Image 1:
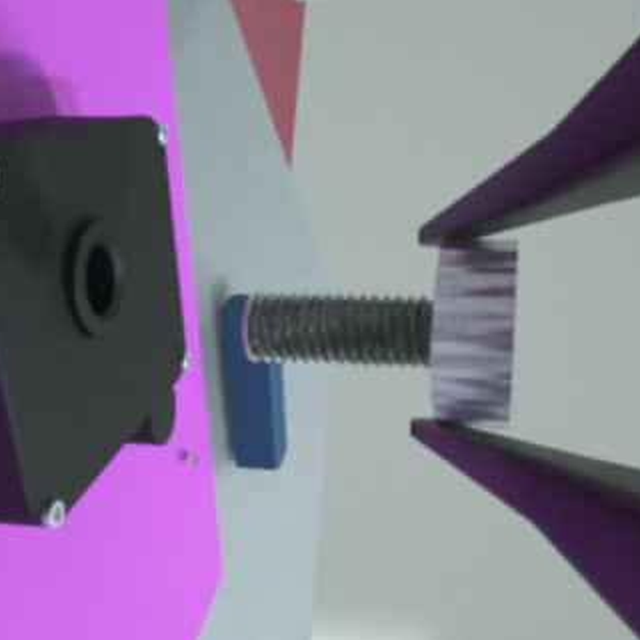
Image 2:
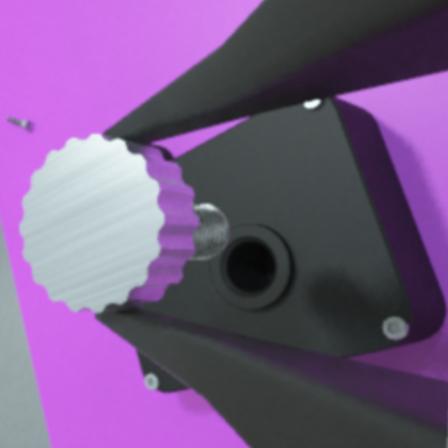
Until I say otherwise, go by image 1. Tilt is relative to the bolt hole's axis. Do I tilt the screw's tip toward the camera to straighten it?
Yes.

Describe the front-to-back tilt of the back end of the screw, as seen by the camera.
Leaning toward the camera

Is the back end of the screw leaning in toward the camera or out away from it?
toward

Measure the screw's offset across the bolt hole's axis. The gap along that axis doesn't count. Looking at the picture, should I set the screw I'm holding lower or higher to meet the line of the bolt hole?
higher

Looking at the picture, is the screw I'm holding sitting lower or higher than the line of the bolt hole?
lower

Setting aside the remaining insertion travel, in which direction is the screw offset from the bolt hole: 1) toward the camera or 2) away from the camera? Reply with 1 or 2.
1

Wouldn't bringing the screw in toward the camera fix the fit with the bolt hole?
No

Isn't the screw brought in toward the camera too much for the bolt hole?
Yes
